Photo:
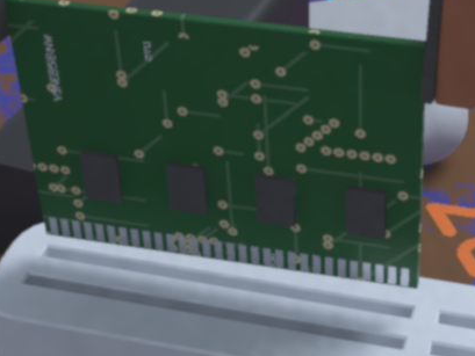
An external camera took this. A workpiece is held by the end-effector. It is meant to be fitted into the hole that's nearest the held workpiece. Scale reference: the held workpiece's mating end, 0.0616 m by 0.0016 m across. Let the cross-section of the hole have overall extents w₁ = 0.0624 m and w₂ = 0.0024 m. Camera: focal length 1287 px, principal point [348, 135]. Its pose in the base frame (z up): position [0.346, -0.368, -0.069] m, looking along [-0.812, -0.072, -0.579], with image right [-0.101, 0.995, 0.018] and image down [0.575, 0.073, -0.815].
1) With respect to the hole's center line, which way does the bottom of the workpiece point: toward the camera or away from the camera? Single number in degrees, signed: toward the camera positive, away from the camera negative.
0.5
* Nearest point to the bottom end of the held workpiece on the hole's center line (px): [222, 255]
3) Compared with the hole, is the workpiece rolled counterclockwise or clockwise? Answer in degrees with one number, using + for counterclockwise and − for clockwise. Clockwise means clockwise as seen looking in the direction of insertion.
0.0
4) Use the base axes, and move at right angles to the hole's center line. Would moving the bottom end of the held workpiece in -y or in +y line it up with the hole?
-y
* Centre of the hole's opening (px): [223, 280]
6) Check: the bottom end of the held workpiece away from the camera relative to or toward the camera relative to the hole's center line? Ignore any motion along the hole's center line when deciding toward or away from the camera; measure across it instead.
Toward
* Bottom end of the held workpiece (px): [228, 258]
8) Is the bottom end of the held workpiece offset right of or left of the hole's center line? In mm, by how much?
Right, 0.9 mm
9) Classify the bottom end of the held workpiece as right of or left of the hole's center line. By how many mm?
Right, 0.9 mm
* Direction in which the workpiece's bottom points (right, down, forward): [0.01, 0.82, 0.57]
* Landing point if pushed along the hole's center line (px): [229, 283]
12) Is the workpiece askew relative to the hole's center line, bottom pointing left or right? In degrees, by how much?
Right, 1.3 degrees
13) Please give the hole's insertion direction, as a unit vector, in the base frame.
[0.00, 0.00, -1.00]
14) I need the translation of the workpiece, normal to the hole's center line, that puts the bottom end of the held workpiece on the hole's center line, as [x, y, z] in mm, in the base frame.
[-0.6, -1.1, 0.0]
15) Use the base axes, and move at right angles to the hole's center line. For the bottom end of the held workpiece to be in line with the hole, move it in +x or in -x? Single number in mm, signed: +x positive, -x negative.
-0.6
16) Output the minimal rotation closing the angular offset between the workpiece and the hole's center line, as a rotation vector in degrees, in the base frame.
[-1, 0, 0]
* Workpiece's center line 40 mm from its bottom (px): [211, 43]
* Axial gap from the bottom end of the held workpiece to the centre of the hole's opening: 5.3 mm
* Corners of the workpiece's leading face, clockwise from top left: [56, 230], [412, 282], [410, 288], [52, 236]
